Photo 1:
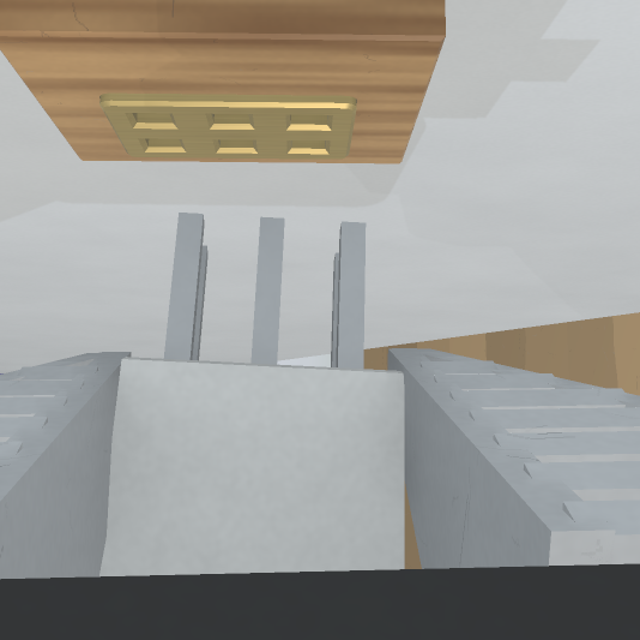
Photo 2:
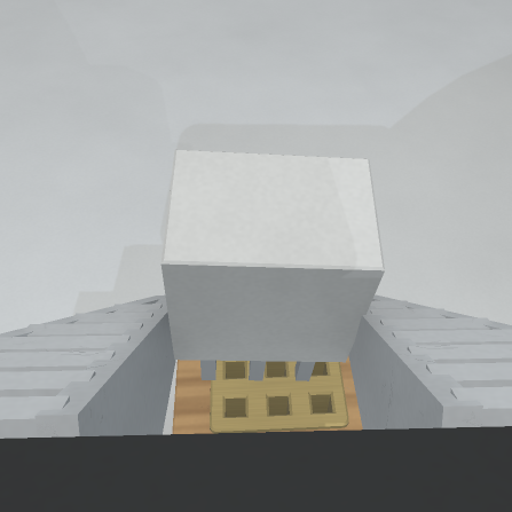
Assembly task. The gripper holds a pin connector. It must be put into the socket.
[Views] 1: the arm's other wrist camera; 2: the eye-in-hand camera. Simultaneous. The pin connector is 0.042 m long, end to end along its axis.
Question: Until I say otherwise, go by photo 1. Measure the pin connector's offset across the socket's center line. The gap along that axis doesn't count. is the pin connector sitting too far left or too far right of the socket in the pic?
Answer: too far right

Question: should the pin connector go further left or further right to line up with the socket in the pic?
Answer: further left

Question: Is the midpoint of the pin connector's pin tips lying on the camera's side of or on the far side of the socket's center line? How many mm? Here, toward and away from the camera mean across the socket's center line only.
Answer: 0 mm

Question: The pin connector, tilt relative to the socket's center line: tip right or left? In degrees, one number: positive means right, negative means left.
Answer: +2

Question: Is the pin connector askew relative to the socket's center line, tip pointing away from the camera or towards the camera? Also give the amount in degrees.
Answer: 11 deg away

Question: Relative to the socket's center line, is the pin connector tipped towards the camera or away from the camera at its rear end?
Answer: towards
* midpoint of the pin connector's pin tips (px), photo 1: [271, 238]
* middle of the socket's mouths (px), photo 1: [233, 134]
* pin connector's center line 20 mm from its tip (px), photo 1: [260, 432]
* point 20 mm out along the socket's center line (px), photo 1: [228, 322]
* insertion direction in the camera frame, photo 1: [0.01, -0.97, 0.22]
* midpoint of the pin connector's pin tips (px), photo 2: [256, 352]
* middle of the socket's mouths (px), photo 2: [277, 385]
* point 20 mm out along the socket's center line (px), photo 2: [282, 319]
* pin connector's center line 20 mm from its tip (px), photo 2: [263, 296]
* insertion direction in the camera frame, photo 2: [-0.06, 0.73, 0.68]
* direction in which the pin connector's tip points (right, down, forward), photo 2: [-0.10, 0.59, 0.80]
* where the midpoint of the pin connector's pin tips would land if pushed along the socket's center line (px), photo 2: [255, 386]
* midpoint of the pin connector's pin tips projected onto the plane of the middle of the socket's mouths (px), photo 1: [273, 134]

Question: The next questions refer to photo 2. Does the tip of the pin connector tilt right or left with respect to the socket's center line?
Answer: left

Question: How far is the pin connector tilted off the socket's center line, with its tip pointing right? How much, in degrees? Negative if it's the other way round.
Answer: -3
